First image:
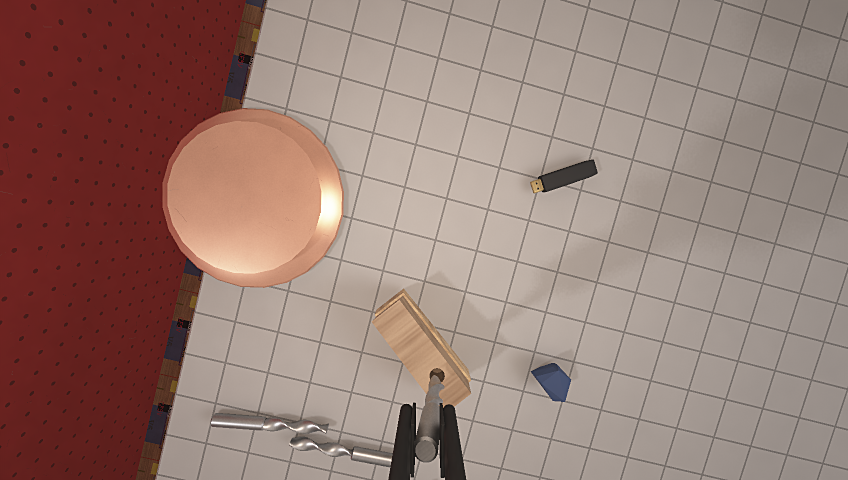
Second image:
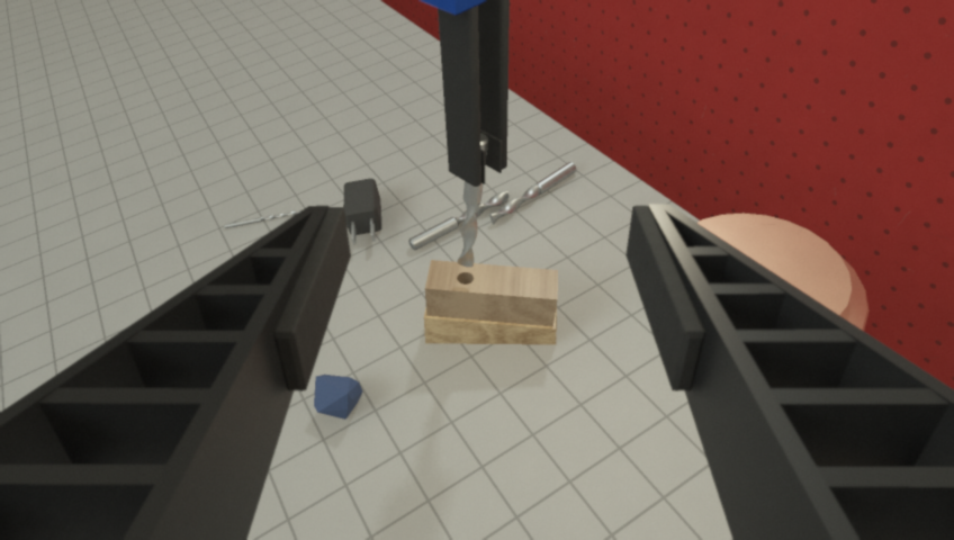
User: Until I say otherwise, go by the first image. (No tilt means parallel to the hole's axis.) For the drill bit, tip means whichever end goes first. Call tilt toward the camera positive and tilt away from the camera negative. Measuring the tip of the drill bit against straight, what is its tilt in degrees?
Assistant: -3°

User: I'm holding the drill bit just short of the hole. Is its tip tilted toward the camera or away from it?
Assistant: Away from the camera.

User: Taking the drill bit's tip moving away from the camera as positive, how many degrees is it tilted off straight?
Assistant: 3°

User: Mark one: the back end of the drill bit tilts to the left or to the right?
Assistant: left
